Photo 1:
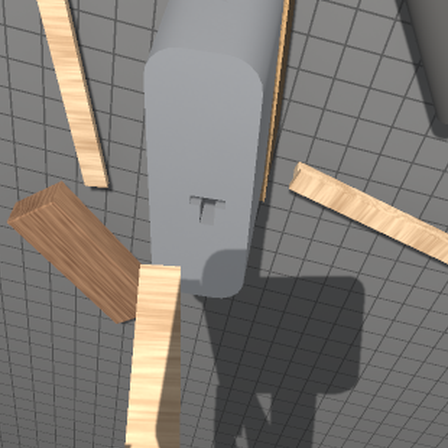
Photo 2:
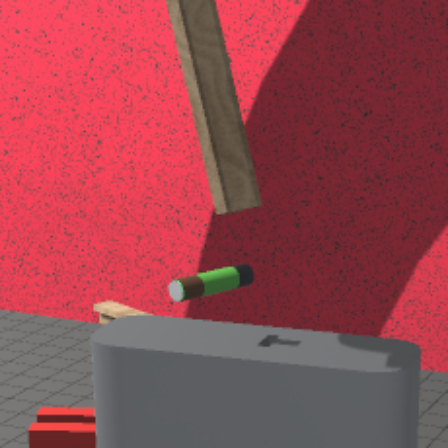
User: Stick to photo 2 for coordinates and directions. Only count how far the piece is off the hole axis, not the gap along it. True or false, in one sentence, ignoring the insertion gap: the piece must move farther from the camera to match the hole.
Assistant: True, it must move farther from the camera.
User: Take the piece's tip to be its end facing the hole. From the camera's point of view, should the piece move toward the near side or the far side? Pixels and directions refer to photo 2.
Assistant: Toward the far side.
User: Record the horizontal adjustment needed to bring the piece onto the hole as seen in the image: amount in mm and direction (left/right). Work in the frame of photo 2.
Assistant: 9 mm right
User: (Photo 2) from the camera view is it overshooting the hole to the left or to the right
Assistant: to the left
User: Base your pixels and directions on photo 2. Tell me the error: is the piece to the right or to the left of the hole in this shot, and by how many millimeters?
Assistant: To the left, 9 millimeters
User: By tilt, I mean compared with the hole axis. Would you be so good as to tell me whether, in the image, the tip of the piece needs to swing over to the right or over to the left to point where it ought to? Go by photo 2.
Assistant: It needs to swing 12.6° over to the left.
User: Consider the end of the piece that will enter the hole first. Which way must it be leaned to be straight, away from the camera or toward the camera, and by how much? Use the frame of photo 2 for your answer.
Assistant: Away from the camera, 15.2°
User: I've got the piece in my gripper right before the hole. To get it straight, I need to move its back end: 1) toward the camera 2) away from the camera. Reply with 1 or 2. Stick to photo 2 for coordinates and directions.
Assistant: 1
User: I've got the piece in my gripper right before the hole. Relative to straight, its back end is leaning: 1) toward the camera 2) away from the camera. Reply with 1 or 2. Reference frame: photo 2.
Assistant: 2
